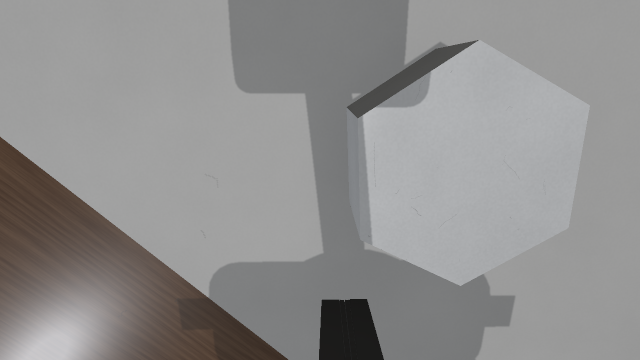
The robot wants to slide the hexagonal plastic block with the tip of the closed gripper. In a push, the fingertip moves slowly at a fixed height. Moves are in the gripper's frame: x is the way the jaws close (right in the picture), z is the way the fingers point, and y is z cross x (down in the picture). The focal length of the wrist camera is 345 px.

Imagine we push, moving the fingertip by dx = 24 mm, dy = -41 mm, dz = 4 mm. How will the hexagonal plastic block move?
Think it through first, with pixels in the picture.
The push goes from (343, 320) to (422, 207).
In the picture, it goes mostly up.
The center of mass is at (447, 162). Projected to the push's height, it's at (452, 165).
The push's line passes through the center of mass.
Pushing up, through the center of mass, slides it with almost no turn.
Answer: It slides along with almost no turn.

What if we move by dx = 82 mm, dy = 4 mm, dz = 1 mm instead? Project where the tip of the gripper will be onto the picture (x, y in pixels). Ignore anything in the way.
(573, 322)

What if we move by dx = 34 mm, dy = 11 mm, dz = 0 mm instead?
(437, 343)

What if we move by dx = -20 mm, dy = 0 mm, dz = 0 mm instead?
(285, 321)
